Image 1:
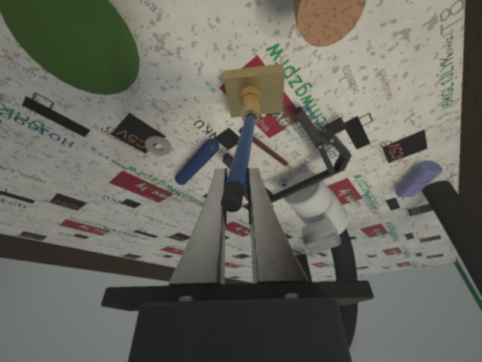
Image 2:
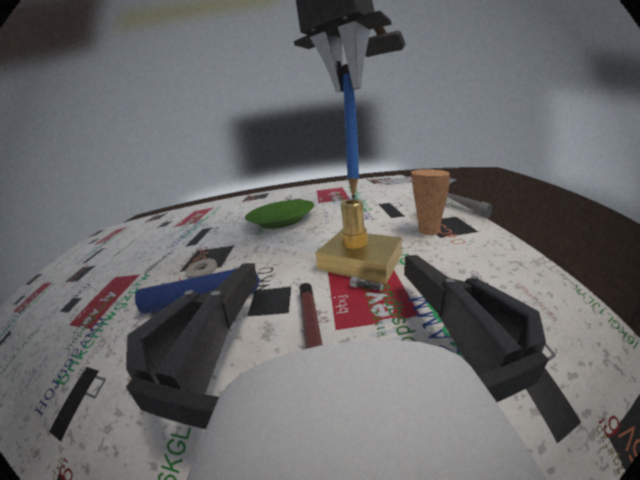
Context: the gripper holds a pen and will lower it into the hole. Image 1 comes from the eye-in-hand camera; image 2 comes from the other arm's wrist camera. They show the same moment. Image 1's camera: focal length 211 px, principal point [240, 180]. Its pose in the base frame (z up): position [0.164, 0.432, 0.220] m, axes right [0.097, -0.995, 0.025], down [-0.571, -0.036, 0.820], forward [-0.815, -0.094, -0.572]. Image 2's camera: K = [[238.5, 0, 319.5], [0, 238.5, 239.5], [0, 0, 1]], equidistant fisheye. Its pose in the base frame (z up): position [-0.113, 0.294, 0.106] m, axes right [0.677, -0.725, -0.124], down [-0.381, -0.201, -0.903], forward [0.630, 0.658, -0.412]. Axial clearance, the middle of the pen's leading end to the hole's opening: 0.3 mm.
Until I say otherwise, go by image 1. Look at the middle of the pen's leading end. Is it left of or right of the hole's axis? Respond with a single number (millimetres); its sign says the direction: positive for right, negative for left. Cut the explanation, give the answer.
0.4
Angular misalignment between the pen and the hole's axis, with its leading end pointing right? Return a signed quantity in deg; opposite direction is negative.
6
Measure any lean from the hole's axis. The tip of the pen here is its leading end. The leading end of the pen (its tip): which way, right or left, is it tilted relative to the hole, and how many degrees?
Right, 6°
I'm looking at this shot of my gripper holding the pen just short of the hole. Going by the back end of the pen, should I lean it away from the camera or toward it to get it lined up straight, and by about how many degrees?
Away from the camera, 21°
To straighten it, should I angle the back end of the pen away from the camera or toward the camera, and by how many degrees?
Away from the camera, 21 degrees
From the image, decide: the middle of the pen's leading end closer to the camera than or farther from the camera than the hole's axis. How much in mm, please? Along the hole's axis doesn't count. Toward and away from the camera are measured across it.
closer, 3.3 mm
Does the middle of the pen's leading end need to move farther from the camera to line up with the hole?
yes
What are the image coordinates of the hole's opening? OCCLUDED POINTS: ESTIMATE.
[251, 117]
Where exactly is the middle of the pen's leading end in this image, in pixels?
[251, 115]
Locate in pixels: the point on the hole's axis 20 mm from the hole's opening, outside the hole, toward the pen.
[252, 131]
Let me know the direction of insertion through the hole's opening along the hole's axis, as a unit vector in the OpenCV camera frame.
[-0.02, -0.82, 0.57]
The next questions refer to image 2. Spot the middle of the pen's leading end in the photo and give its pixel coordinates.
[353, 200]
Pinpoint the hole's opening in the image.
[351, 202]
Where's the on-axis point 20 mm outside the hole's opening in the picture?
[349, 177]
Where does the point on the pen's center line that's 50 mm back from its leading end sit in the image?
[351, 141]
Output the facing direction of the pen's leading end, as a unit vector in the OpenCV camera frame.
[0.01, 1.00, 0.07]
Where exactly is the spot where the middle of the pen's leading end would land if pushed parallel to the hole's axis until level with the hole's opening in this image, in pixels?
[353, 200]
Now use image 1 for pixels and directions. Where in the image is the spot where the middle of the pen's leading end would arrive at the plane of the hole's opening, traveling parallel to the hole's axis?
[251, 114]
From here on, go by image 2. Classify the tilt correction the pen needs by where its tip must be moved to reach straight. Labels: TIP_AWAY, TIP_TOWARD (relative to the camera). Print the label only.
TIP_AWAY
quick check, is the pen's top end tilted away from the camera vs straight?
yes
